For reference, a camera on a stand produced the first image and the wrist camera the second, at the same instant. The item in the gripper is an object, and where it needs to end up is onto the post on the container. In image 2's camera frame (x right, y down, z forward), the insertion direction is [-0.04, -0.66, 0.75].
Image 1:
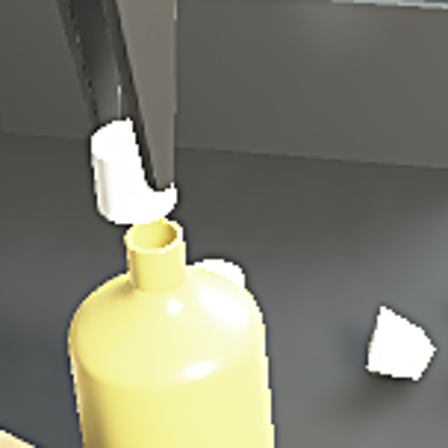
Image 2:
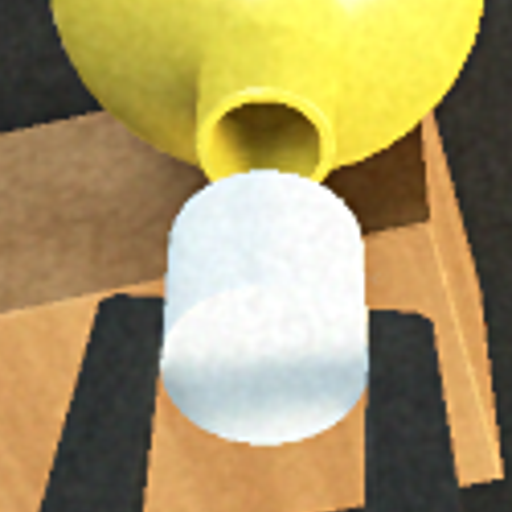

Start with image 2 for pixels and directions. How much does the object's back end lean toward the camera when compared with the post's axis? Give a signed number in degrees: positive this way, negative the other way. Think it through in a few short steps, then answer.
If it were straight, the object would be seen about 39° from end-on
It's seen about 38° from end-on
Its back end leans 39 - 38 = 1° toward the camera, so its leading end points away from the camera
Answer: 1

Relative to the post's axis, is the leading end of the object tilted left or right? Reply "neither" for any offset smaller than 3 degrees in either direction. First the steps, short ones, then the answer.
Leading end at (265, 249)
10 mm back along its center line: (265, 315)
If it were straight, that would be at (264, 317)
The difference has a component of 0.7 px right
At about 10.85 px/mm, that's 0.7 / 10.85 = 0.1 mm
Its back end leans asin(0.1 / 10) = 1° that way, so its leading end points left
Answer: neither

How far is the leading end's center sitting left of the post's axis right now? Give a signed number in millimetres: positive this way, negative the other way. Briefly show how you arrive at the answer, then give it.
Leading end at (265, 249), post at (265, 148)
Gap along the axis ≈ 11.5 mm
Pushed straight on, it lands at (266, 177)
Its miss has a component of 2.2 px right
Scale that way ≈ 9.95 px/mm
Offset = 2.2 / 9.95 = 0.2 mm
Answer: -0.2

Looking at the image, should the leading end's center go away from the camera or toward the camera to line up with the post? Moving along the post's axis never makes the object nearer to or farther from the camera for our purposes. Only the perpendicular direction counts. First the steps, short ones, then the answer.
Image 2: leading end at (265, 249), post at (265, 148)
Image 1: leading end at (136, 202), post at (153, 235)
Let g be the gap along the axis, d the offset away from image 2's camera, and s the offset to the right in image 2
s ≈ 0.2 mm
In image 2 it looks 9.6 mm out along the axis: 0.58 g + 0.81 d = 9.6
In image 1 it looks 8.2 mm out along the axis: 0.81 g - 0.28 d - 0.52 s = 8.2
Solving: g = 11.5 mm, d = 3.6 mm
Answer: Toward
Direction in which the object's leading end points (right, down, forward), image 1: [0.06, 0.73, 0.68]
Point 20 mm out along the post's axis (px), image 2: (262, 276)
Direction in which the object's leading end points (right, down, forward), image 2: [-0.05, -0.64, 0.76]
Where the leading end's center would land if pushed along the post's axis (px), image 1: (141, 241)

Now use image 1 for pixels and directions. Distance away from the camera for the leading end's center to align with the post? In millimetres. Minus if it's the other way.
1.9
